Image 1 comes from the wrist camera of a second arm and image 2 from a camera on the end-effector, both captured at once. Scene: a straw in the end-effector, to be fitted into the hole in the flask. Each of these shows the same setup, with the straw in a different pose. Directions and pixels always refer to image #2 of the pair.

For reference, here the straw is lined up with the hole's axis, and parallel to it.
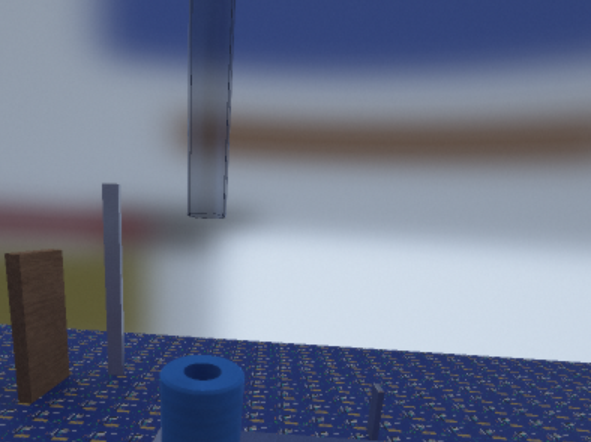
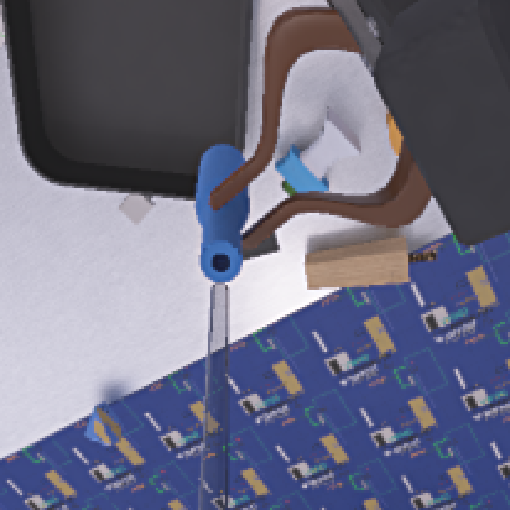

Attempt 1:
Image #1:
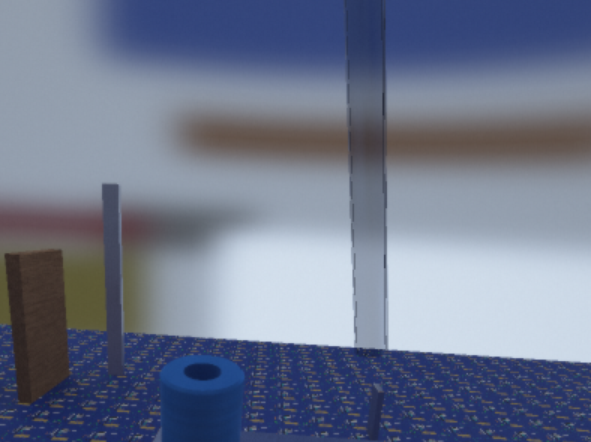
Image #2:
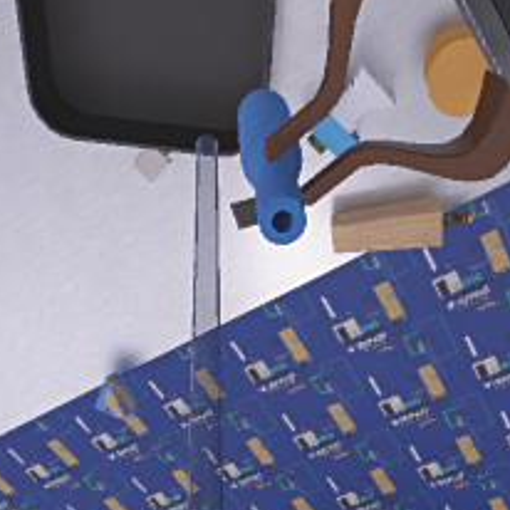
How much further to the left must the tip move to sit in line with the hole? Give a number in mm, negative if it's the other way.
-15.7
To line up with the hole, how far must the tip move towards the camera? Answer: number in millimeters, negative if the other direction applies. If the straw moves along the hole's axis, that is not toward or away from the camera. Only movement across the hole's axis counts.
-18.3

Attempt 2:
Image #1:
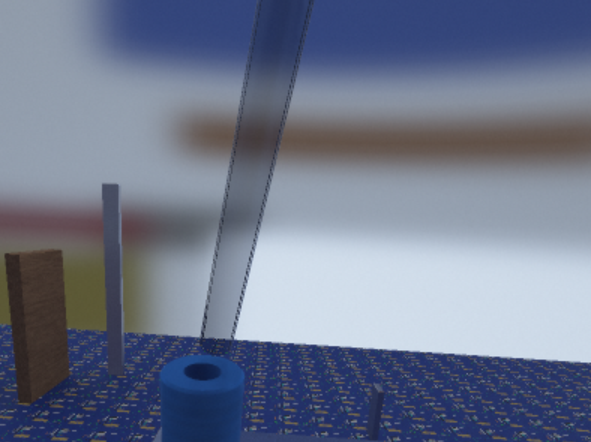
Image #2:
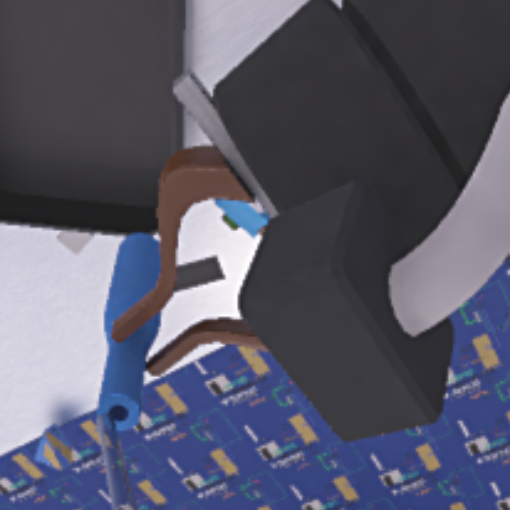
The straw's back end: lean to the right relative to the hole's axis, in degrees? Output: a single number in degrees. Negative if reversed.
6.0
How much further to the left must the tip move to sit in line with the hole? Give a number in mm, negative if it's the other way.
-2.9
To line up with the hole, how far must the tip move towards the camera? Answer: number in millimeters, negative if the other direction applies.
1.1
